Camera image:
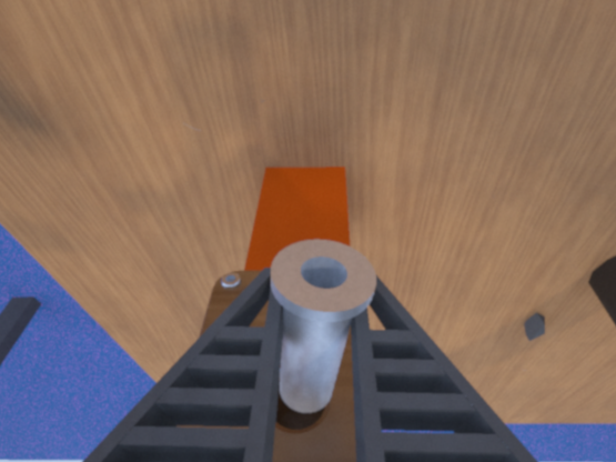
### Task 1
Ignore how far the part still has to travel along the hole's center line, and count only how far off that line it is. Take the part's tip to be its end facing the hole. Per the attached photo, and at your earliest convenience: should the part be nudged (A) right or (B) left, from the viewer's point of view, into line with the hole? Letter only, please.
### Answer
B
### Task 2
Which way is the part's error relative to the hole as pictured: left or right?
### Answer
Right
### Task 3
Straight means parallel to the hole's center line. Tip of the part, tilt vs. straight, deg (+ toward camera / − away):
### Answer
4°
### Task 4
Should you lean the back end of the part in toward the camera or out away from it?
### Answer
toward
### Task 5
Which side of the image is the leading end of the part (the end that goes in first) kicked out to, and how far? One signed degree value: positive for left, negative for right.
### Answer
7°
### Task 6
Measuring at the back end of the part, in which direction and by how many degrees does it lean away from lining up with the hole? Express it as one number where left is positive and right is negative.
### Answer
-7°
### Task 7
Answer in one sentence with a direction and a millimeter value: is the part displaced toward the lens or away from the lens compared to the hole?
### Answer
It is displaced 1.1 mm toward the lens.
